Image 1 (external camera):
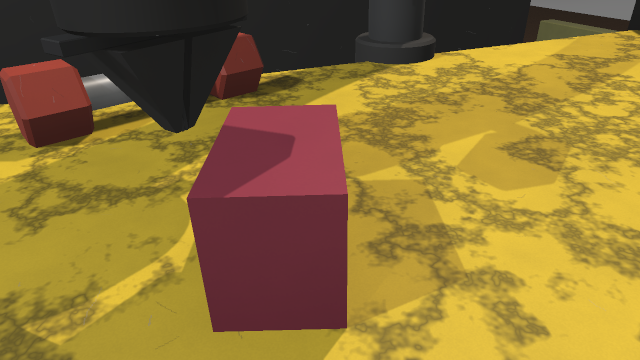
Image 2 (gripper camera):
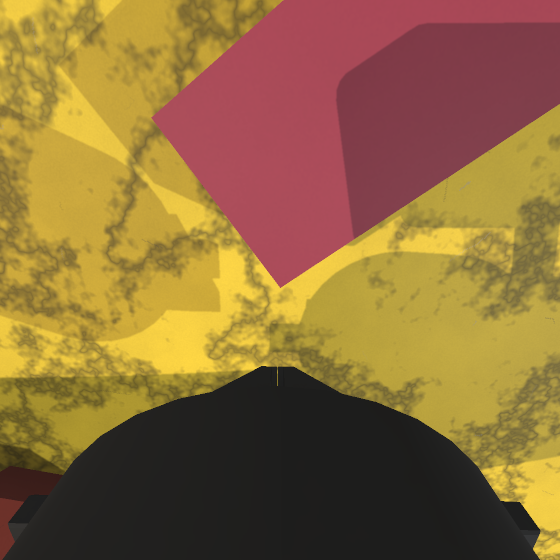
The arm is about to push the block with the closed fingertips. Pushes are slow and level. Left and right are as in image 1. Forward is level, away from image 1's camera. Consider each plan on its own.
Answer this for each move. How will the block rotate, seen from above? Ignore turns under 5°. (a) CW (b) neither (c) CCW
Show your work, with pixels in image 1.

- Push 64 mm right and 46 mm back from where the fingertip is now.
Center of mass: (282, 204)
Path: (179, 129) to (301, 167)
Looking along the push, its line passes 18 mm left of the center of mass.
Pushing on the left turns it clockwise.
Answer: a

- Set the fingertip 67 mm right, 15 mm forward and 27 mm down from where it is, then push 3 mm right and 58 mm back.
Center of mass: (282, 204)
Path: (311, 161) to (315, 218)
Looking along the push, its line passes 13 mm left of the center of mass.
Pushing on the left turns it clockwise.
Answer: a
